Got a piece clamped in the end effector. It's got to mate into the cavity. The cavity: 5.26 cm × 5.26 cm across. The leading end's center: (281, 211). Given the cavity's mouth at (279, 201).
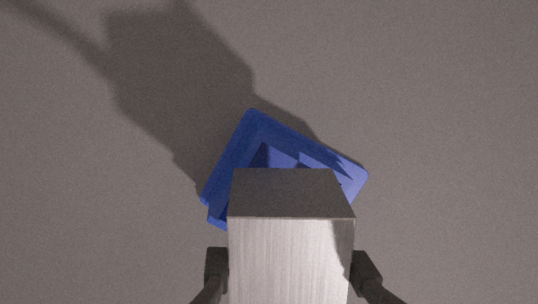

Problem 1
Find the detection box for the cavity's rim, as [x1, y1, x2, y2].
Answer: [218, 141, 341, 256]

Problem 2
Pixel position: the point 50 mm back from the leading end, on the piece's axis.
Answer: (287, 263)

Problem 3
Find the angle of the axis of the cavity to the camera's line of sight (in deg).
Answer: 21.6°

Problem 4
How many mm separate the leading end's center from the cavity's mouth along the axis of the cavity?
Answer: 21 mm

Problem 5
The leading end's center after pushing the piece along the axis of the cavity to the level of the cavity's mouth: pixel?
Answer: (277, 197)

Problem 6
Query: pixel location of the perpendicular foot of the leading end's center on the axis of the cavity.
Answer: (283, 215)

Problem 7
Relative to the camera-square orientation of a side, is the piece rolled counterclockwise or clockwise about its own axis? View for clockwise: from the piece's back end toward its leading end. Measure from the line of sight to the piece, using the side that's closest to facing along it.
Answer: clockwise

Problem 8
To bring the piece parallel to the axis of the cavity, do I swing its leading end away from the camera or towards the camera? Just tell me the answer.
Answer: away

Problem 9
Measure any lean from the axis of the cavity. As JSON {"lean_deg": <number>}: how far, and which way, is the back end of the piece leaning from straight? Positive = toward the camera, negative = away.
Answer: {"lean_deg": -2.6}

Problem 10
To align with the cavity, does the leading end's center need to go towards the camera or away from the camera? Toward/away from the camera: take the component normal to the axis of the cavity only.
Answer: away

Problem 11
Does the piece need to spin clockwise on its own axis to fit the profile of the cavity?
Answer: yes

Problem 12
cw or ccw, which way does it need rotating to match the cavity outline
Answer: cw

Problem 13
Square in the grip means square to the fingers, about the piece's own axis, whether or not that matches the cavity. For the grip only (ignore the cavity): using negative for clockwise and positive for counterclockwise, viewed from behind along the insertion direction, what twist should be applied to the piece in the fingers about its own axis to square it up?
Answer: -2.6°

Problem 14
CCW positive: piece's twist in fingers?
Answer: +2.6°

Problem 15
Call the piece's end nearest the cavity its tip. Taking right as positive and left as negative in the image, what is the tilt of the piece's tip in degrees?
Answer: 4.5°

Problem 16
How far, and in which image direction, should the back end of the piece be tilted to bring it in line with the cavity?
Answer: 4.5° to the right
